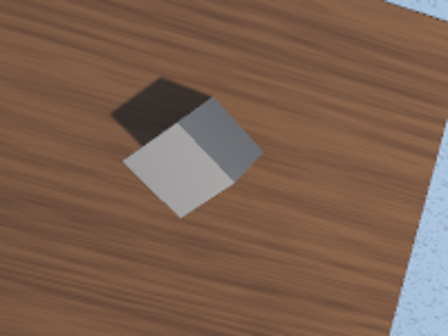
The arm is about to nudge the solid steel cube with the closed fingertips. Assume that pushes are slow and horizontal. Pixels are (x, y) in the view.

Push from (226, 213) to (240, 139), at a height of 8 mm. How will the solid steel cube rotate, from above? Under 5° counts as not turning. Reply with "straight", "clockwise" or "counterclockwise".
counterclockwise

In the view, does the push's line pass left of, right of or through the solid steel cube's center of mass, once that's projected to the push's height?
Right of it

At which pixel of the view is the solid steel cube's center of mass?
(197, 156)

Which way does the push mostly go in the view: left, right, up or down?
up
